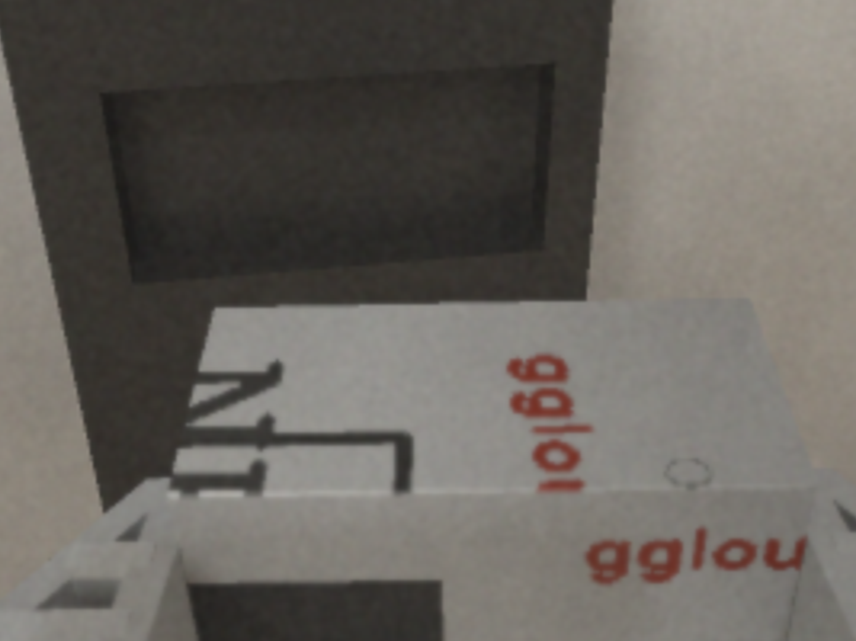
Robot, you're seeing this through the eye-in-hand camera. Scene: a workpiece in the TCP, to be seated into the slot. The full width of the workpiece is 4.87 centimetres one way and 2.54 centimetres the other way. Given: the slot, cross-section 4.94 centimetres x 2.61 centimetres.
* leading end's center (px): [481, 404]
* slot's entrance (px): [337, 177]
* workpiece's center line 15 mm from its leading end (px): [487, 529]
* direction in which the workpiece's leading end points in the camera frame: [0.01, -0.50, 0.86]
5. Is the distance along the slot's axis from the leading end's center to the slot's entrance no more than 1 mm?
no
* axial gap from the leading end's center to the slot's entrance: 30 mm
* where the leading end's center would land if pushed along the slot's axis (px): [438, 221]
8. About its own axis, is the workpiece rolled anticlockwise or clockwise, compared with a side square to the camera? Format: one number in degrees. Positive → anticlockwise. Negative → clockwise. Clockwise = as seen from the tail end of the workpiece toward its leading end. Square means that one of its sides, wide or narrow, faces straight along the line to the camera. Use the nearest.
-2
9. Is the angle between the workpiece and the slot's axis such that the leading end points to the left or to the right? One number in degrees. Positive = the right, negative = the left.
8
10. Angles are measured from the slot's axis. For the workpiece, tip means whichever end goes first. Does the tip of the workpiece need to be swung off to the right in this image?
No.
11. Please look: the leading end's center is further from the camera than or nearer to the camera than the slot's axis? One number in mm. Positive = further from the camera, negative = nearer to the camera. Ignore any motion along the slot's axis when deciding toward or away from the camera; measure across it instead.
9
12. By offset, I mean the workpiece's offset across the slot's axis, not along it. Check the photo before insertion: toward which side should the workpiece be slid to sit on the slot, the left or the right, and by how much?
The left, 11 mm
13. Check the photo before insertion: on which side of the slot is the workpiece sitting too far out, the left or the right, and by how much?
The right, 11 mm
